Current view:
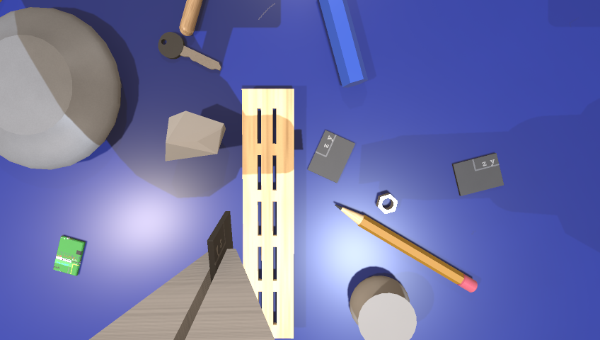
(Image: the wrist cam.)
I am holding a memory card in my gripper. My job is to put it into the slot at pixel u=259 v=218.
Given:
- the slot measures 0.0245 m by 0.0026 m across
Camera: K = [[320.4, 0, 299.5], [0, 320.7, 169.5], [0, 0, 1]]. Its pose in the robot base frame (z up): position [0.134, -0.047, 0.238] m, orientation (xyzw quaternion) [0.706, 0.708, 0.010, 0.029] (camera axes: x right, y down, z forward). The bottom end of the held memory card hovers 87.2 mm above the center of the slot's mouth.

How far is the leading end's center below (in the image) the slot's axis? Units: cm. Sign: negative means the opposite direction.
-1.00
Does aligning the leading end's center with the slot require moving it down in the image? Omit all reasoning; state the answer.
Yes
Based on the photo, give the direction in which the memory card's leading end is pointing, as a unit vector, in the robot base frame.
[-0.13, -0.06, -0.99]
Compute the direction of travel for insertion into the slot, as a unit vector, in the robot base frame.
[0.00, 0.00, -1.00]
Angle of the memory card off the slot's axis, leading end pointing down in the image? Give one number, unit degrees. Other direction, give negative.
-7
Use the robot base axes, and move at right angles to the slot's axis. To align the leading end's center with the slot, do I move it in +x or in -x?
+x
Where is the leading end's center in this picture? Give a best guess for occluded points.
(229, 237)
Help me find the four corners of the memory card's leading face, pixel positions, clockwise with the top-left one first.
(225, 211), (230, 210), (234, 262), (229, 262)
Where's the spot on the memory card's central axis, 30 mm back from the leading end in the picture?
(214, 271)
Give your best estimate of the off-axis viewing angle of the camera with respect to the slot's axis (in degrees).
15°
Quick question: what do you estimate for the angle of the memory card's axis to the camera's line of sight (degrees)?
24°
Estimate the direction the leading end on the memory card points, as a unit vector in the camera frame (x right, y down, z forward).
[-0.04, -0.18, 0.98]
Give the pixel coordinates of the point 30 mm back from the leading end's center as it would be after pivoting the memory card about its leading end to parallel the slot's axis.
(208, 260)
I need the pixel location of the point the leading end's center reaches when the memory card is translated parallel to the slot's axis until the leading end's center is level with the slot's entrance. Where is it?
(259, 204)
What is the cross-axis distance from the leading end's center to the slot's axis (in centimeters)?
1.00 cm
